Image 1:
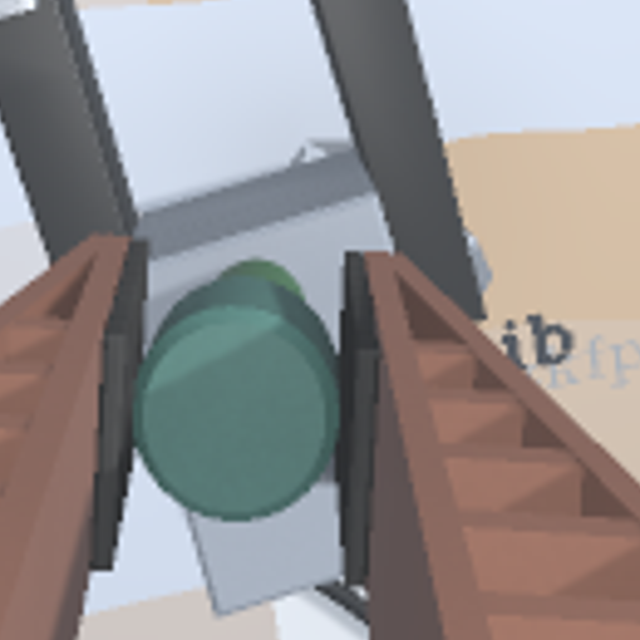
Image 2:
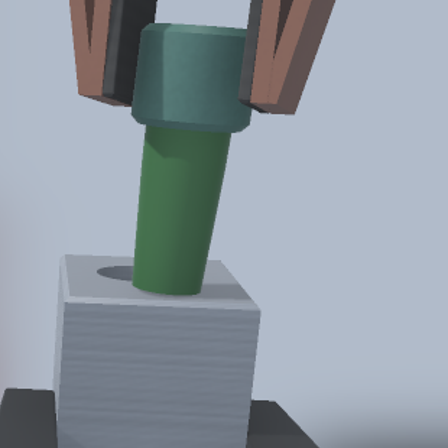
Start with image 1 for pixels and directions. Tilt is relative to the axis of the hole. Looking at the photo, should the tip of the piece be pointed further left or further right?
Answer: It should be pointed further left.
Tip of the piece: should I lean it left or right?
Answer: Left.
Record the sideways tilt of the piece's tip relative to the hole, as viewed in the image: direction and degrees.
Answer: Right, 3°
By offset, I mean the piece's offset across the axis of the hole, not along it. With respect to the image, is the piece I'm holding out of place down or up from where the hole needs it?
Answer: up
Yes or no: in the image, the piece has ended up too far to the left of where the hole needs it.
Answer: Yes
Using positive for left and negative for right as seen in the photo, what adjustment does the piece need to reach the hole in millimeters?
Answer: -6.4 mm
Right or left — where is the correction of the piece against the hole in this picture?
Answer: Right
